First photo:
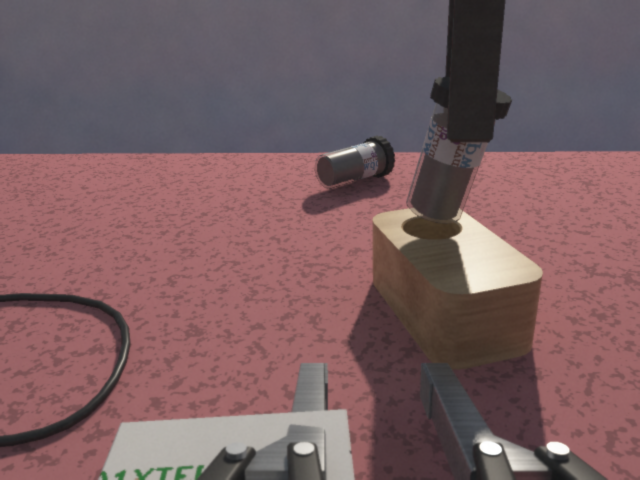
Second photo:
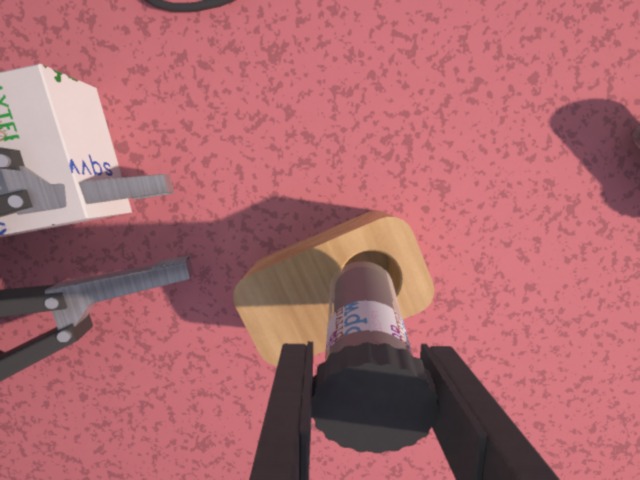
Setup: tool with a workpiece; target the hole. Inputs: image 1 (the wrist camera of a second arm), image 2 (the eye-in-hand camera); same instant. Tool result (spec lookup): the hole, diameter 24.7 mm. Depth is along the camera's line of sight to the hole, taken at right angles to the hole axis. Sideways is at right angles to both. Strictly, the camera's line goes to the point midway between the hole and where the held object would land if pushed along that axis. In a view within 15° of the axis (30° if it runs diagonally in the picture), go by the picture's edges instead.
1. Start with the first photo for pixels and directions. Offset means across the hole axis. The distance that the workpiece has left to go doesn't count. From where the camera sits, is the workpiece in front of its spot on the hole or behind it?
in front
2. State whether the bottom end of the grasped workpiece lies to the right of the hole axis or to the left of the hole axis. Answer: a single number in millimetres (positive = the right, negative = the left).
0.2
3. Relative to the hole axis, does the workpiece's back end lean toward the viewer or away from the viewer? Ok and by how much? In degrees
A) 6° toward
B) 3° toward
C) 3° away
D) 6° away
B
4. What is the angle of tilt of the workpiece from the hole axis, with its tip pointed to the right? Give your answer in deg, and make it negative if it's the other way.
-14
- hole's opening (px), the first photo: [431, 226]
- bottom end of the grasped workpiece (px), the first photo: [432, 210]
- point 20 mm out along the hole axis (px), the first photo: [433, 183]
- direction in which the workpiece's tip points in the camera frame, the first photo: [-0.19, 0.84, 0.50]
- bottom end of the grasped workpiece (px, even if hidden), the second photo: [361, 287]
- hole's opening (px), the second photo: [370, 280]
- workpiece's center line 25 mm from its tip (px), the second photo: [365, 332]
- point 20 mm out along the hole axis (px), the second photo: [379, 297]
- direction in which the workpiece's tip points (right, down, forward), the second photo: [0.07, -0.40, 0.91]
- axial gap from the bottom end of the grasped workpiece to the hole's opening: 9.5 mm
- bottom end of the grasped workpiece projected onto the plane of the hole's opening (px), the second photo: [358, 280]
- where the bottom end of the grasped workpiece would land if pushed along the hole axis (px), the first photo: [431, 231]
